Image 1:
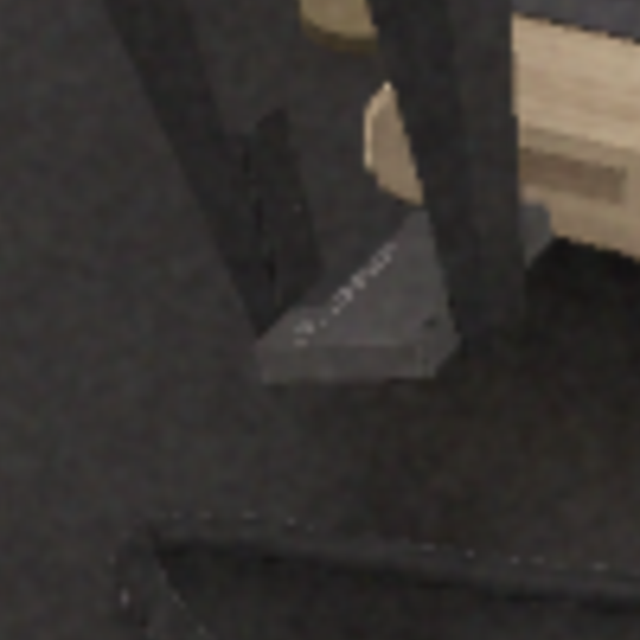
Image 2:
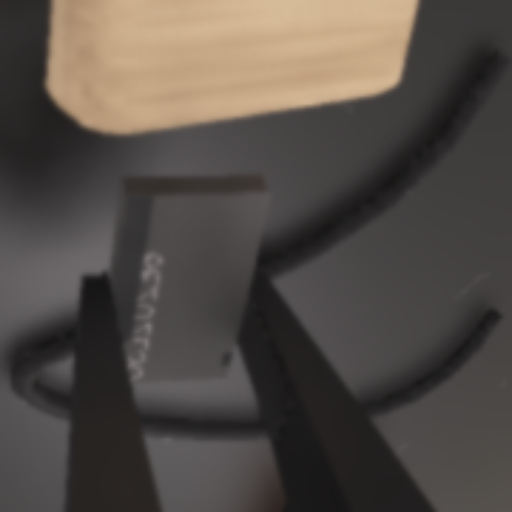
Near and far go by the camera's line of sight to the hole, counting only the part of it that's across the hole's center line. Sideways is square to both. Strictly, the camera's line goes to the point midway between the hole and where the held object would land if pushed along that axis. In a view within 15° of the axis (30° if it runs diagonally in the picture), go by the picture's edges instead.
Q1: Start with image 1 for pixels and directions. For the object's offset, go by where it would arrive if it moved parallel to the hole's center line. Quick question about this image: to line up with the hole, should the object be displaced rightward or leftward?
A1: It should be displaced rightward.

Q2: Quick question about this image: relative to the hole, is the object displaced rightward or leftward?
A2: It's displaced leftward.

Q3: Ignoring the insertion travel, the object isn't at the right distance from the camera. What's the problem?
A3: It's too far from the camera.

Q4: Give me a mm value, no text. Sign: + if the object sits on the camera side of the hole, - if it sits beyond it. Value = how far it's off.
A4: -2.9

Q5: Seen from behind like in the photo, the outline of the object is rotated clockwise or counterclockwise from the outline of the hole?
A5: counterclockwise

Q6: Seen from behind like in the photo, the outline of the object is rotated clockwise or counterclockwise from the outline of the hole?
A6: counterclockwise
